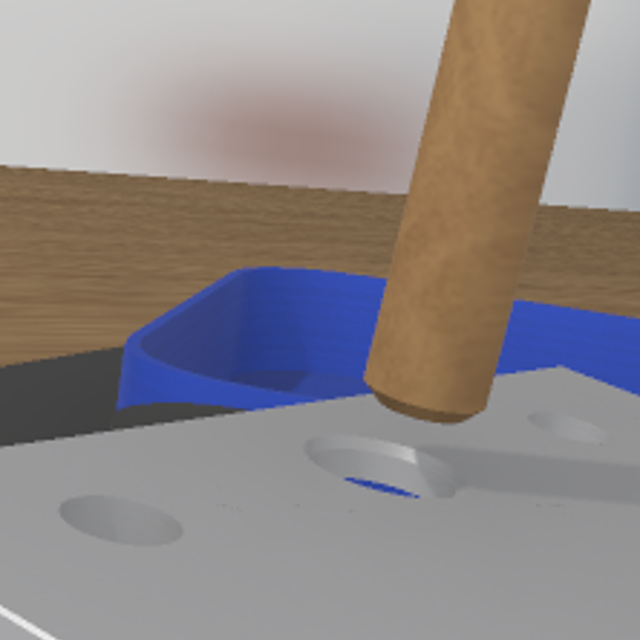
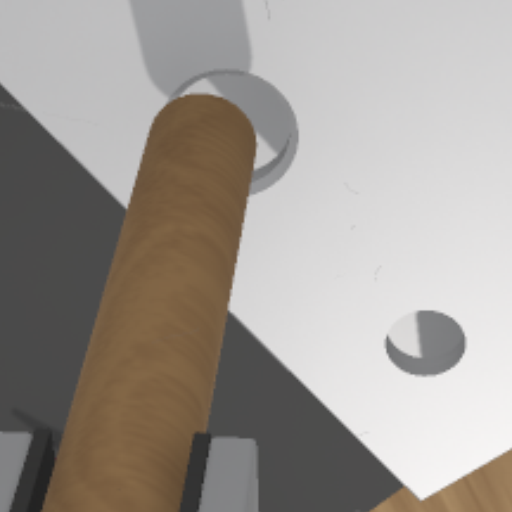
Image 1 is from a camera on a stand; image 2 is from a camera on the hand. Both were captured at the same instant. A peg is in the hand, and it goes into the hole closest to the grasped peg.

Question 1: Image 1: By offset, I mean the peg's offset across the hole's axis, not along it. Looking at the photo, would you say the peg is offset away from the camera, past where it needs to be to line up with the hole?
Yes
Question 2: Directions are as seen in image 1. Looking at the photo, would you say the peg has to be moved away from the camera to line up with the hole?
No
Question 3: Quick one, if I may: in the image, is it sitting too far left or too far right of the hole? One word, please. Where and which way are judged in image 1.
right
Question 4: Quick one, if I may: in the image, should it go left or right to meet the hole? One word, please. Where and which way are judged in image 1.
left
